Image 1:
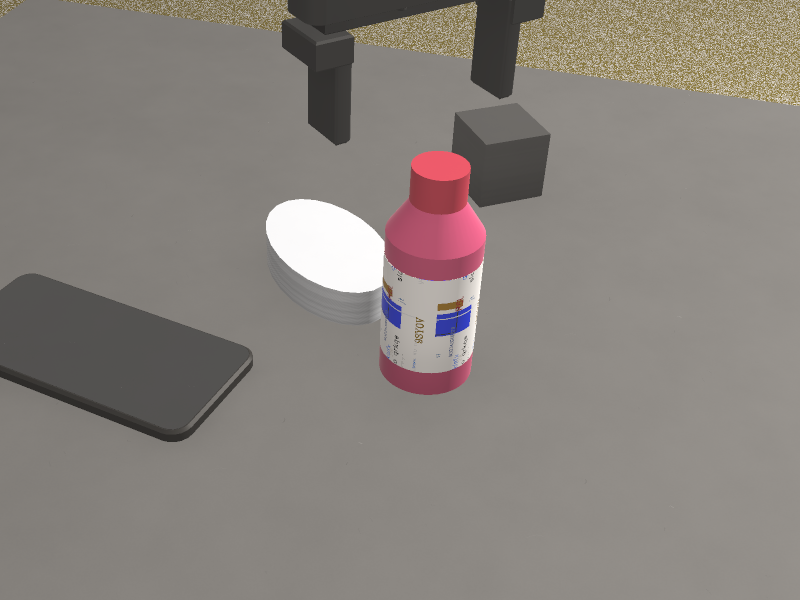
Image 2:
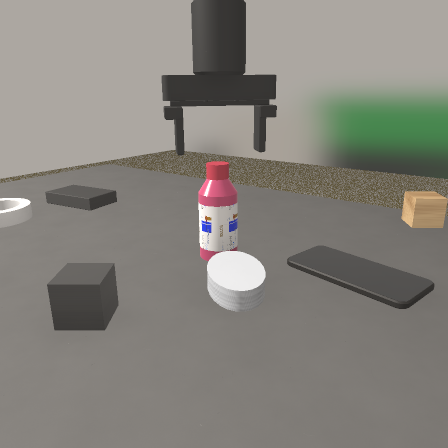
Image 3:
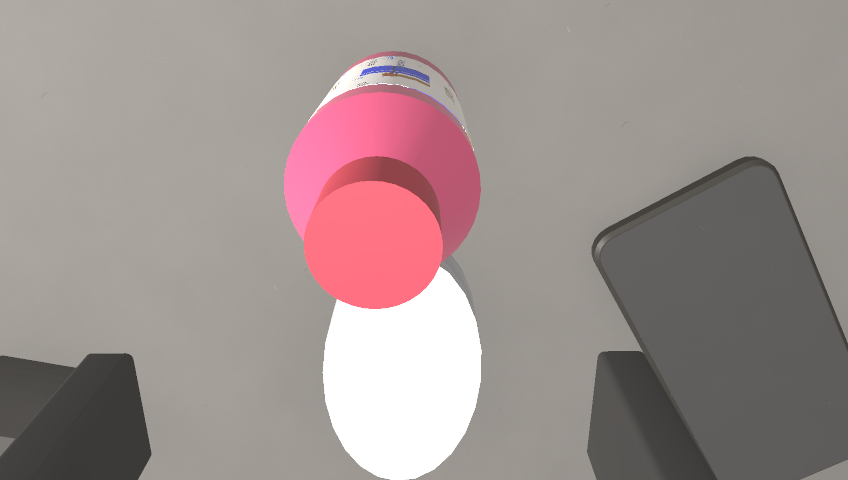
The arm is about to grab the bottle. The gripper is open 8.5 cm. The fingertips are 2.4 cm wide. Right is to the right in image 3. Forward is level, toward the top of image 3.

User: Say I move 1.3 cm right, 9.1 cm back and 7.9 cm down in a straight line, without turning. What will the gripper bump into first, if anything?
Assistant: Nothing
